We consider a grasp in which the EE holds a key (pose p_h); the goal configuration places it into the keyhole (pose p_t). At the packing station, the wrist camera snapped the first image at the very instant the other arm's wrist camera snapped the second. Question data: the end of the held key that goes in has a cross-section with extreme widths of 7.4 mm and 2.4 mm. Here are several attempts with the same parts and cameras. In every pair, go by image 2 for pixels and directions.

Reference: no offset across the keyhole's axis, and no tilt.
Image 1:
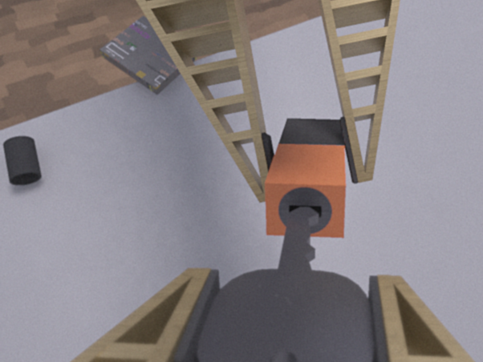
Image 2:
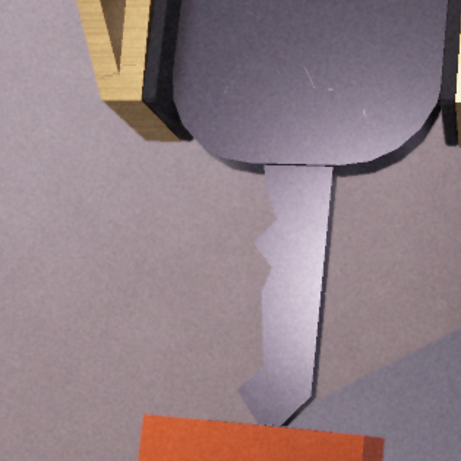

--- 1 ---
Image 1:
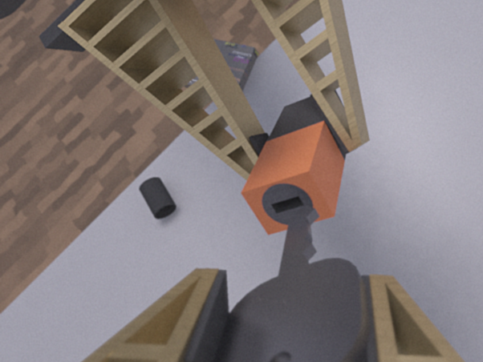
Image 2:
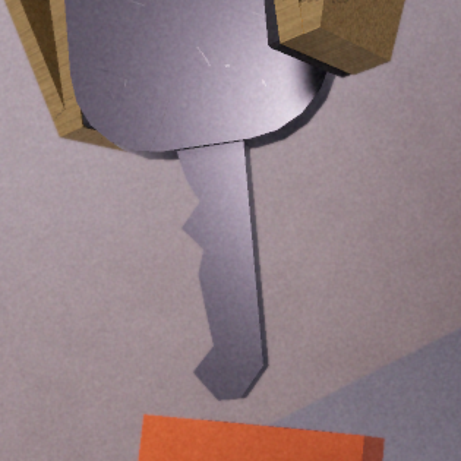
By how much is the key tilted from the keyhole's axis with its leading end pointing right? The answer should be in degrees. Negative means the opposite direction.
11
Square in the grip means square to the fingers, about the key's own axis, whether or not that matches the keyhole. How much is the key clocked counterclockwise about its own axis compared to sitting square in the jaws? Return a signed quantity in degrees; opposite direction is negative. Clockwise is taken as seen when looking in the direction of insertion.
27
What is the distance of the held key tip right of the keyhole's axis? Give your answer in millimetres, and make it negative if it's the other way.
-4.1
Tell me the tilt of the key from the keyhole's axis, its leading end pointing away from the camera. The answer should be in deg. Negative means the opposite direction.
3
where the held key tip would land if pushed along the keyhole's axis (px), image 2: [229, 423]

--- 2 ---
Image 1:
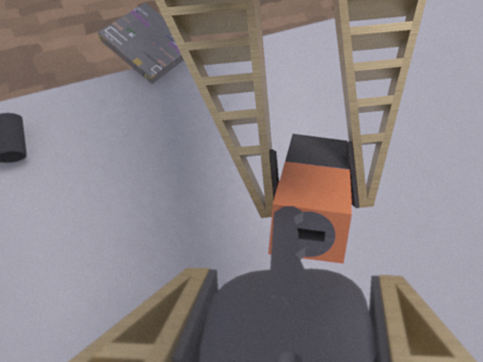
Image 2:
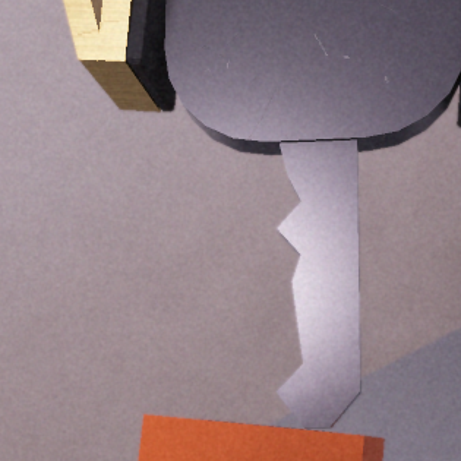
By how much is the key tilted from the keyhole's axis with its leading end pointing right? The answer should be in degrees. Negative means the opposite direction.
6
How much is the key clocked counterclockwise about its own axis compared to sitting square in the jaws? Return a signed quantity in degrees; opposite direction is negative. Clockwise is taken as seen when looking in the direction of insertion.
0
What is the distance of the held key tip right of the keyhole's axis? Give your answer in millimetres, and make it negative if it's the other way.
4.1
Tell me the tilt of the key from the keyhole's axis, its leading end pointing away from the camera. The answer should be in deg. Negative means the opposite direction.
-1
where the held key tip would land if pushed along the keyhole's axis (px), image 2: [317, 431]
